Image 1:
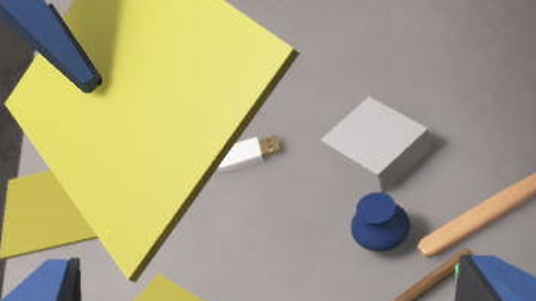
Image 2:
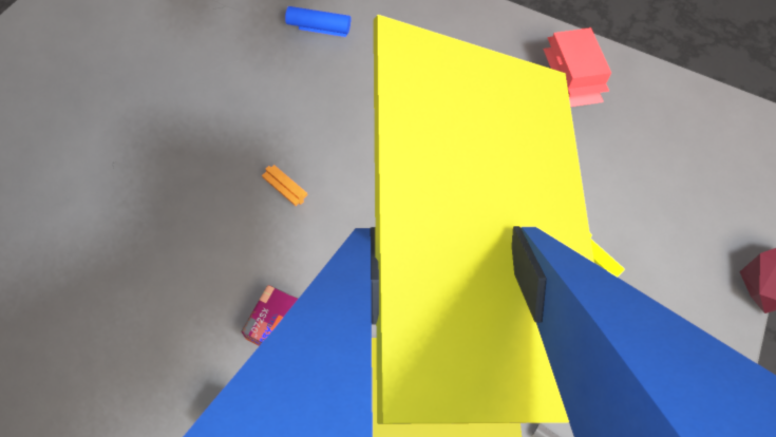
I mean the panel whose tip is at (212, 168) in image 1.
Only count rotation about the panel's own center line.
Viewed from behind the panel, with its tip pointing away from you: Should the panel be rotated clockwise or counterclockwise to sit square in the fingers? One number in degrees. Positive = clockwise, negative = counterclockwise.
-27

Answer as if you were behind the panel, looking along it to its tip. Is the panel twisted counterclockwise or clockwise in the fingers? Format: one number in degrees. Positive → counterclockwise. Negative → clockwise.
-27

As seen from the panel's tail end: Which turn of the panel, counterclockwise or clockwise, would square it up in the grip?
counterclockwise

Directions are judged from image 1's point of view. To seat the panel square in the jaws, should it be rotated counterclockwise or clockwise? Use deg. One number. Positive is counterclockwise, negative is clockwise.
-27

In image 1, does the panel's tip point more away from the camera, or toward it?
toward
